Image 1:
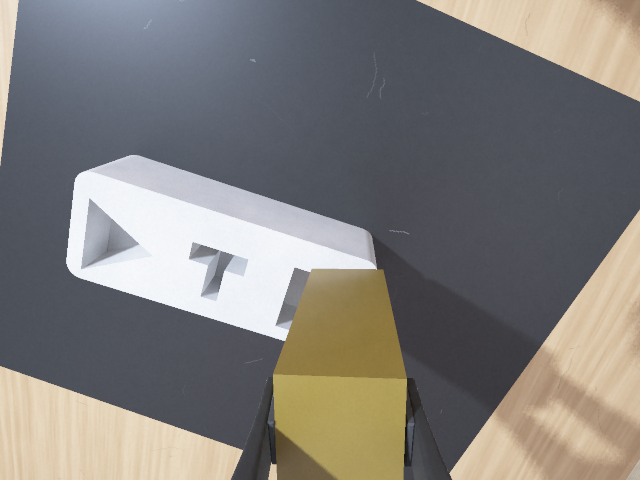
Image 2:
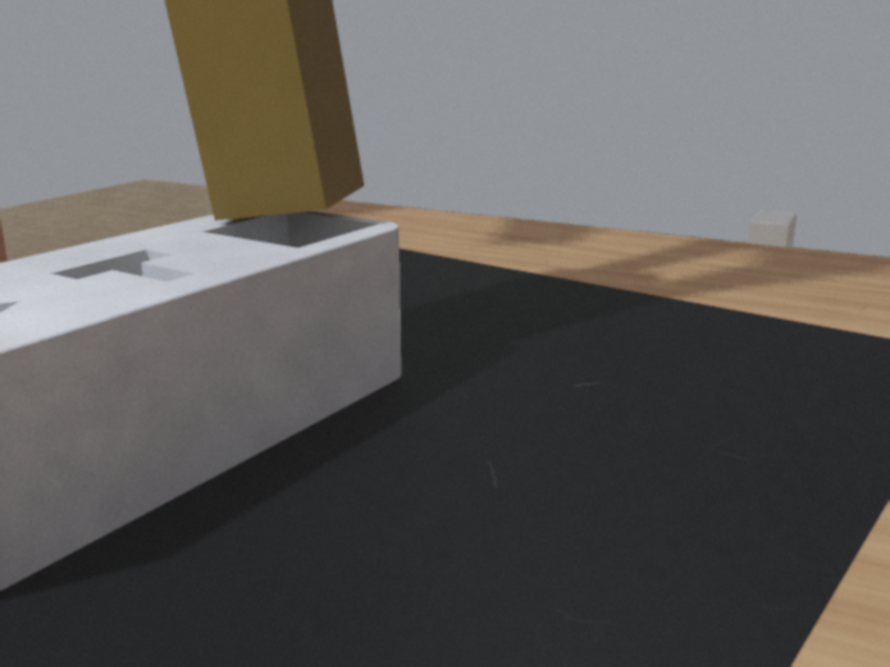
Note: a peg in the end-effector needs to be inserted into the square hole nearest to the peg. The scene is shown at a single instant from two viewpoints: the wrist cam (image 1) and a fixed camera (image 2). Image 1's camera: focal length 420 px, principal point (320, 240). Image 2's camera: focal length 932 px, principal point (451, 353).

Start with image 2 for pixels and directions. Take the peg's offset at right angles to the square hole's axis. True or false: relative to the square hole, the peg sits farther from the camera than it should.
True
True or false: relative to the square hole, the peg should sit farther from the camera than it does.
False
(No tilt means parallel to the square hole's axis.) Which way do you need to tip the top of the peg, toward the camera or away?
toward
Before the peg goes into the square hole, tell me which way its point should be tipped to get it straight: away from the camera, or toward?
Away
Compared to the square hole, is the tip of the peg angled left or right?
Right.
